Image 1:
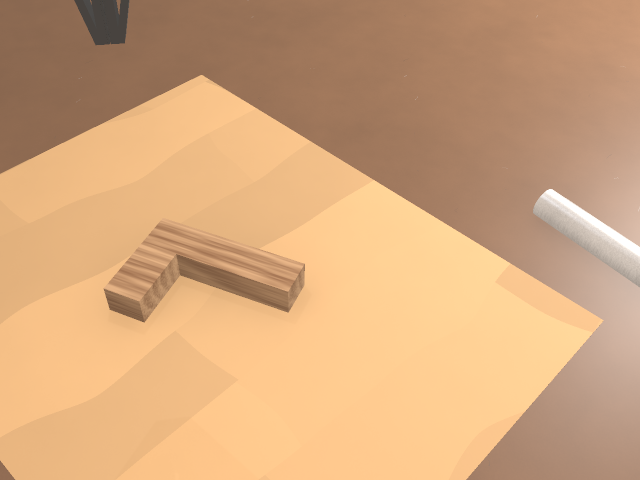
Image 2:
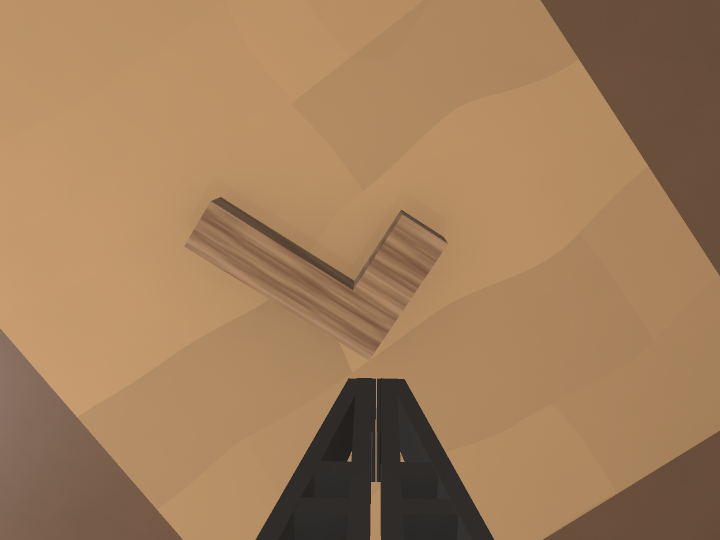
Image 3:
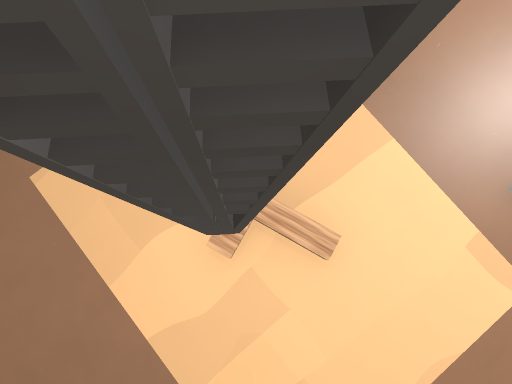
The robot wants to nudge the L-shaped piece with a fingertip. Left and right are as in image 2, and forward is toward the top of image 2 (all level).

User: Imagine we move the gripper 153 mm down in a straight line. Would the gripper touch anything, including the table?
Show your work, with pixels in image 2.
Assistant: Path of the gripper's tip: (376, 401) to (377, 263)
Height above the table: 161 mm to 8 mm
After 143 mm, a finger hits the L-shaped piece at (378, 280).
Answer: Yes
